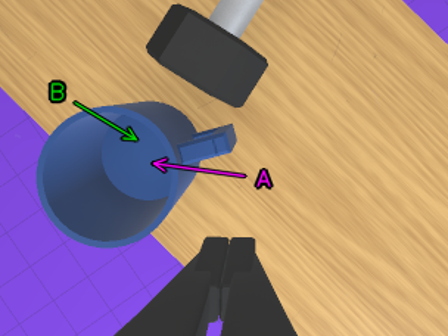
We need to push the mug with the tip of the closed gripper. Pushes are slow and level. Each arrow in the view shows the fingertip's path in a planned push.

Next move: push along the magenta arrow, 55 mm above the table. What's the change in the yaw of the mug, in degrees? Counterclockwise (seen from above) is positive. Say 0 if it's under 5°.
0
